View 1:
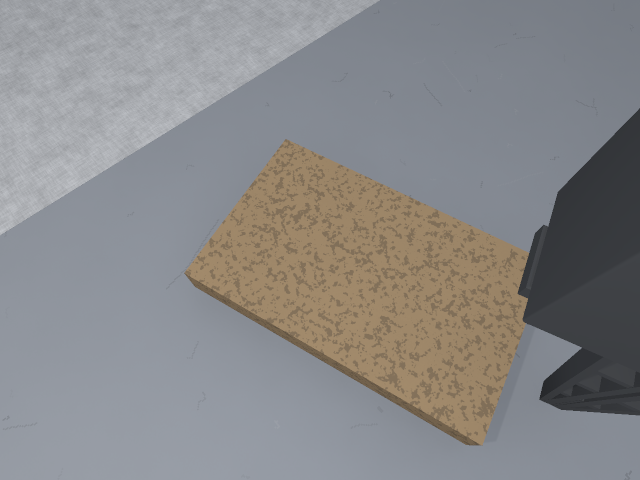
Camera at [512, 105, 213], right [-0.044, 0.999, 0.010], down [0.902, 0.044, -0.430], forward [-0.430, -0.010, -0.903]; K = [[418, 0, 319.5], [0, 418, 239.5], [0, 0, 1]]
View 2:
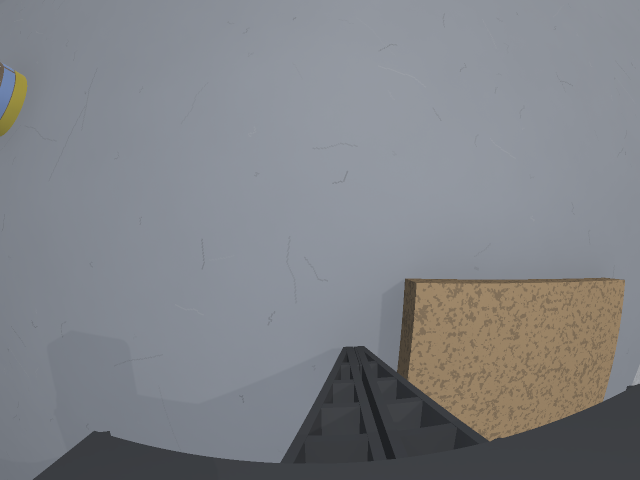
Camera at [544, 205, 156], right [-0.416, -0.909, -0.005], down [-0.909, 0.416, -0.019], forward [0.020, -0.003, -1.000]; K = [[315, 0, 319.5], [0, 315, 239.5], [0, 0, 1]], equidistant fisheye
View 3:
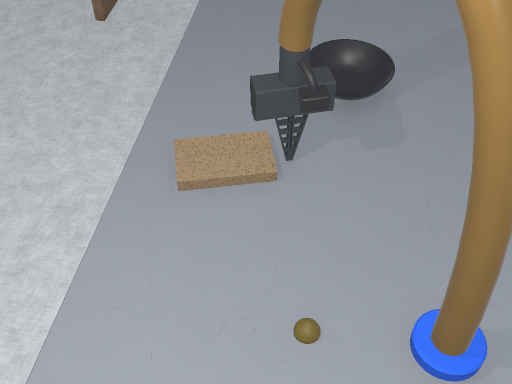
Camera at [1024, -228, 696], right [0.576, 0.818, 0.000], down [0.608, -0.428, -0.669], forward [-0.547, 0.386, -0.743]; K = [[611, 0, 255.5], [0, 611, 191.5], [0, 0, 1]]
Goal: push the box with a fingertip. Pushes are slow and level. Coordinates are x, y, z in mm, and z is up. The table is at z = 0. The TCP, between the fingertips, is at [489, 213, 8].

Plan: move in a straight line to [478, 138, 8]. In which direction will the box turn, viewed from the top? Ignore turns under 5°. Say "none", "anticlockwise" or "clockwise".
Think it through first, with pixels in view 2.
The push goes from [353, 355] to [490, 305].
In view 2, it goes mostly right.
The center of mass is at [526, 362].
The push's line passes above the center of mass.
Pushing right, above the center of mass, turns it clockwise.
Answer: clockwise
